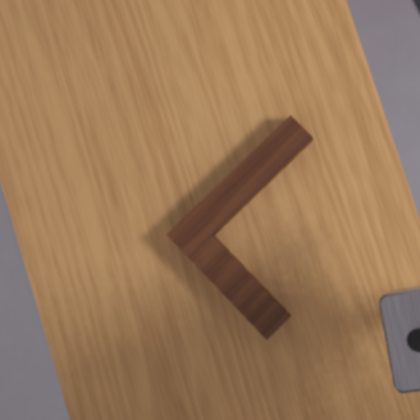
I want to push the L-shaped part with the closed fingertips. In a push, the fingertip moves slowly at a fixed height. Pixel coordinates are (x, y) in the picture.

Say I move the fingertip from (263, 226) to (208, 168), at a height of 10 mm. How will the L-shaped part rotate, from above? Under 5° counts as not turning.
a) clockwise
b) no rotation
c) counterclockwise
c
